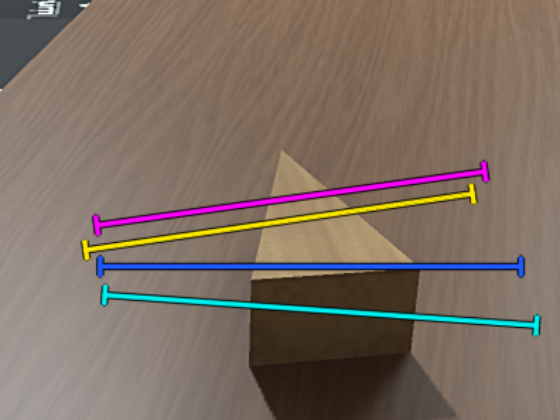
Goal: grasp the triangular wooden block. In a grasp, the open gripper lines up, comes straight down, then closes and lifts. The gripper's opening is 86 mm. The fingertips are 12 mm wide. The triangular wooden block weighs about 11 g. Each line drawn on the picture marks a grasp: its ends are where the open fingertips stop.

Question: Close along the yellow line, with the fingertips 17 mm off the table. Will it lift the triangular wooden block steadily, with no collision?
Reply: Yes.
